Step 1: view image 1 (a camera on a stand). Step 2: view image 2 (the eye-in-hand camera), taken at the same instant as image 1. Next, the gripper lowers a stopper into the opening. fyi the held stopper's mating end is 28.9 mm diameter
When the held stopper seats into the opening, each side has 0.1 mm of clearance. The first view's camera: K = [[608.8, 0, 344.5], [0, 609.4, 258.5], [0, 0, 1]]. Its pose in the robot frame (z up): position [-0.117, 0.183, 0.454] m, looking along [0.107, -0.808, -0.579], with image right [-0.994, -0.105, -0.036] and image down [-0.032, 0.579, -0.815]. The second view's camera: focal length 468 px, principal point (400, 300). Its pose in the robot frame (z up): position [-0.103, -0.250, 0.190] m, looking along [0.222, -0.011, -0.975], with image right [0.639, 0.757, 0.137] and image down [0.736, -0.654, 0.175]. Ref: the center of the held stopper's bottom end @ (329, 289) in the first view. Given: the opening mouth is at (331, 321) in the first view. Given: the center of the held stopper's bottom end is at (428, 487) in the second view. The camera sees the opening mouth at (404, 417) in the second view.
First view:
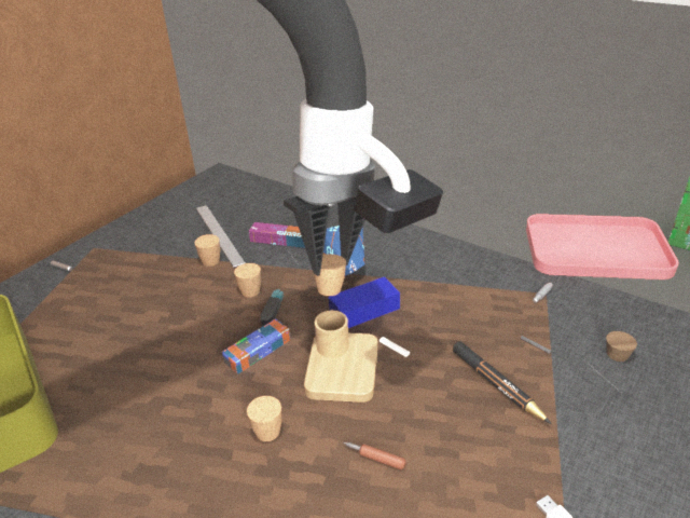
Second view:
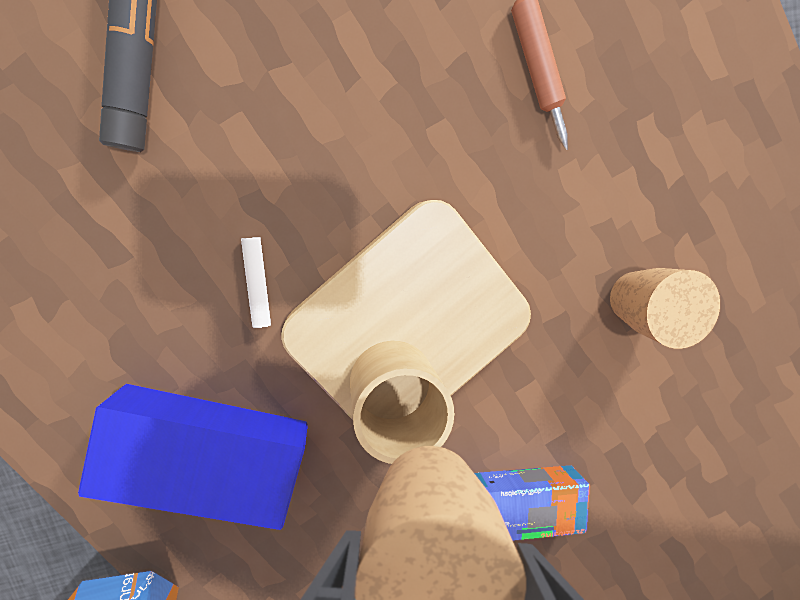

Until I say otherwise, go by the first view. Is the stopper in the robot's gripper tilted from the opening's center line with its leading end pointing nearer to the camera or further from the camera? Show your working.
If it were straight, the stopper would be seen about 52° from end-on
It's seen about 58° from end-on
Its back end leans 58 - 52 = 6° further from the camera, so its leading end points nearer to the camera
=> nearer

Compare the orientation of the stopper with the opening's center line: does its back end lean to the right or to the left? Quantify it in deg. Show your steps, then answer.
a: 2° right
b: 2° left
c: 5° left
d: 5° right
Leading end at (329, 289)
30 mm back along its center line: (329, 262)
If it were straight, that would be at (327, 264)
The difference has a component of 2.7 px to the right
At about 1.06 px/mm, that's 2.7 / 1.06 = 2.5 mm
Its back end leans asin(2.5 / 30) = 5° that way, so its leading end points to the left
=> d

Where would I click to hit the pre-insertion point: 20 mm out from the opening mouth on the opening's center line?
(330, 305)

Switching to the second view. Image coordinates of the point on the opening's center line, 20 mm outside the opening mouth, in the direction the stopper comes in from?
(414, 446)

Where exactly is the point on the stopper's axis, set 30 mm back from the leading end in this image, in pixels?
(439, 585)

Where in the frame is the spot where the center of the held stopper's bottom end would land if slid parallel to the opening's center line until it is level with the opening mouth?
(404, 417)

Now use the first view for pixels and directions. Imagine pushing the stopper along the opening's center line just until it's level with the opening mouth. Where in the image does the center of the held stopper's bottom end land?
(331, 321)
